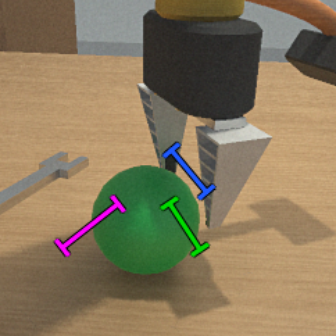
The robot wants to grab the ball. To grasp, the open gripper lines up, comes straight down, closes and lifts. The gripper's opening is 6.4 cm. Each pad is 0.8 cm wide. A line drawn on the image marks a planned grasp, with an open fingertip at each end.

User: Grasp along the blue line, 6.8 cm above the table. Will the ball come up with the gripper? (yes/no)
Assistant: no
